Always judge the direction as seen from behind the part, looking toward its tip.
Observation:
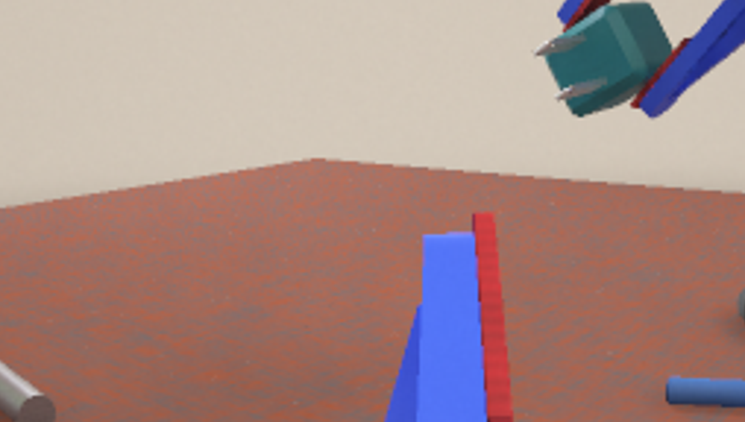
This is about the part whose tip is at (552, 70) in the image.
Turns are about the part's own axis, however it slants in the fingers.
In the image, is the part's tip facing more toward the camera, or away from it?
Toward

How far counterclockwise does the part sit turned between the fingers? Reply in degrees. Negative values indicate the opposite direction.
18

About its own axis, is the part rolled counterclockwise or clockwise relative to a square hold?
Counterclockwise
